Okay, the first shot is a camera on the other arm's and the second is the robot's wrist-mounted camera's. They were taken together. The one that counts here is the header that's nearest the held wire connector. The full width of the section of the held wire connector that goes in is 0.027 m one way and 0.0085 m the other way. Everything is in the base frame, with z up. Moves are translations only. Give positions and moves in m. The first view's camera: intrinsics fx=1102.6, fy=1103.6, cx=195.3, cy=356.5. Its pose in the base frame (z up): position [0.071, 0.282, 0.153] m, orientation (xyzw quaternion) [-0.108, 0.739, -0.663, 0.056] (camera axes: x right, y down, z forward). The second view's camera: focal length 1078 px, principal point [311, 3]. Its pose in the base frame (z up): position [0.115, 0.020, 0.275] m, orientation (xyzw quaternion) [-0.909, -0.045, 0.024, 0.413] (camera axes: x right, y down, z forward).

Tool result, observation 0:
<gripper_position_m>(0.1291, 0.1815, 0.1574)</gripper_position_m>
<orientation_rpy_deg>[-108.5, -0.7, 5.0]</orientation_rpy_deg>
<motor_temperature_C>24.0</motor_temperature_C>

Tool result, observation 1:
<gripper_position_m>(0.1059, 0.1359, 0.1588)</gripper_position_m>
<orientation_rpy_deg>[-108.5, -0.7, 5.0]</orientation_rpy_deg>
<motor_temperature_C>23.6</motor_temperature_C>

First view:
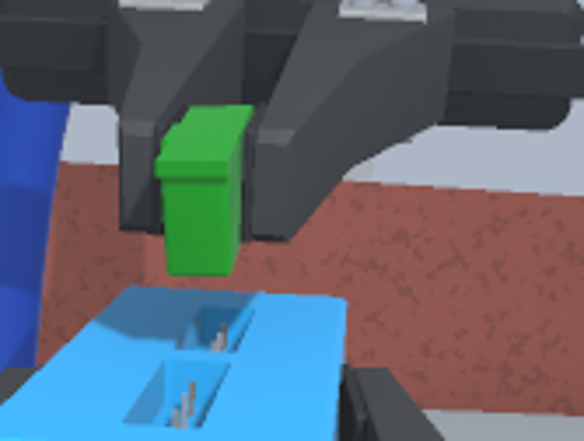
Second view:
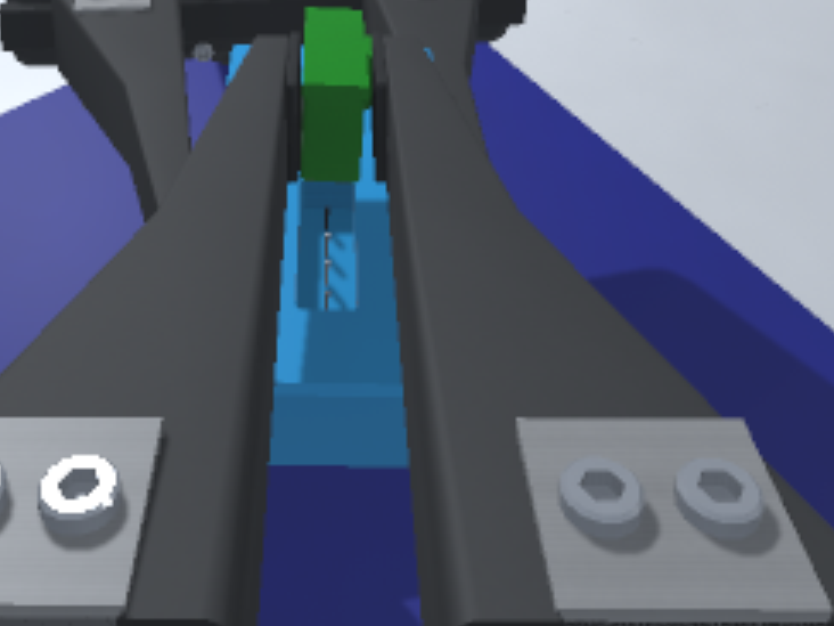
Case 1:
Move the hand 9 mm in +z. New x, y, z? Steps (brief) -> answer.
Now at (0.1059, 0.1359, 0.1588)
Move by (0.0000, 0.0000, 0.0090)
x: 0.1059 + 0.0000 = 0.1059
y: 0.1359 + 0.0000 = 0.1359
z: 0.1588 + 0.0090 = 0.1678
Answer: (0.1059, 0.1359, 0.1678)

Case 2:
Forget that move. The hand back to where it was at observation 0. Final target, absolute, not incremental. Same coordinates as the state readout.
(0.1291, 0.1815, 0.1574)
